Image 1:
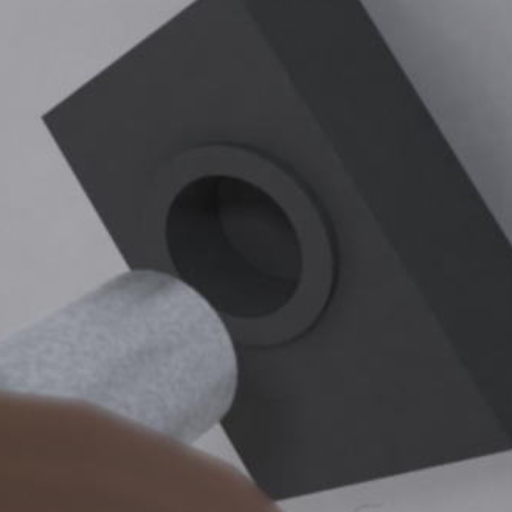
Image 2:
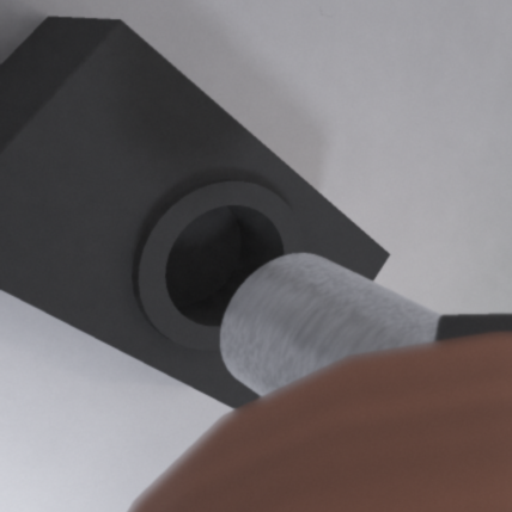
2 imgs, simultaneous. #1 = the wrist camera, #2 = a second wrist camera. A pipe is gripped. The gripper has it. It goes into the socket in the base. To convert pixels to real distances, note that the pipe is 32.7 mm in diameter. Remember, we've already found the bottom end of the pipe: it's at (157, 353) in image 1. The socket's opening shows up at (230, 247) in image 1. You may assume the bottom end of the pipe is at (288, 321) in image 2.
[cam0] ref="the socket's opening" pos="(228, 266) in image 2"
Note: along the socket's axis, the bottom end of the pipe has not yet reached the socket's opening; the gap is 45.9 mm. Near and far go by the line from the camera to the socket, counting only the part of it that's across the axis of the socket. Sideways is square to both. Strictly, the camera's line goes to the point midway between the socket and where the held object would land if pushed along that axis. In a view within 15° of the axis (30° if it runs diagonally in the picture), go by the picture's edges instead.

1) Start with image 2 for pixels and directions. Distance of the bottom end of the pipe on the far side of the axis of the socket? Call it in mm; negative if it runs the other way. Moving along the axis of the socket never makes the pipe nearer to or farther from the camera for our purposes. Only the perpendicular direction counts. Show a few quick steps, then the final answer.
Image 2: leading end at (288, 321), socket at (228, 266)
Image 1: leading end at (157, 353), socket at (230, 247)
Let g be the gap along the axis, d the offset away from image 2's camera, and s the offset downward in image 2
s ≈ 6.8 mm
In image 2 it looks 17.0 mm out along the axis: 0.53 g + 0.85 d - 0.02 s = 17.0
In image 1 it looks 8.3 mm across the axis (down is positive): -1.0 d - 0.04 s = 8.3
Solving: g = 46.1 mm, d = -8.6 mm
Answer: -8.6
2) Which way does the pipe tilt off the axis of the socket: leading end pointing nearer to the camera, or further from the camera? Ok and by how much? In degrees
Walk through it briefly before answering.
If it were straight, the pipe would be seen about 37° from end-on
It's seen about 40° from end-on
Its back end leans 40 - 37 = 3° further from the camera, so its leading end points nearer to the camera
Answer: Nearer, 3°
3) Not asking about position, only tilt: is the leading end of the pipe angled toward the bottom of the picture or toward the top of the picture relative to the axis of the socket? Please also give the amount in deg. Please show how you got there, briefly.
Leading end at (288, 321)
20 mm back along its center line: (341, 351)
If it were straight, that would be at (341, 344)
The difference has a component of 7.4 px toward the bottom of the picture
At about 4.82 px/mm, that's 7.4 / 4.82 = 1.5 mm
Its back end leans asin(1.5 / 20) = 4° that way, so its leading end points toward the top of the picture
Answer: Up, 4°
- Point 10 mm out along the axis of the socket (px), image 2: (248, 273)
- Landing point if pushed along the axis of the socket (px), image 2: (189, 278)
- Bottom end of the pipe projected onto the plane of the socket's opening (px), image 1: (275, 263)
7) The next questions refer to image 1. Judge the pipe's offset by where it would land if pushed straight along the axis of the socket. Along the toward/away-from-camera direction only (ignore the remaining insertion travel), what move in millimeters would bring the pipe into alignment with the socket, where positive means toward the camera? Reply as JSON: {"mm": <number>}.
{"mm": -6.9}
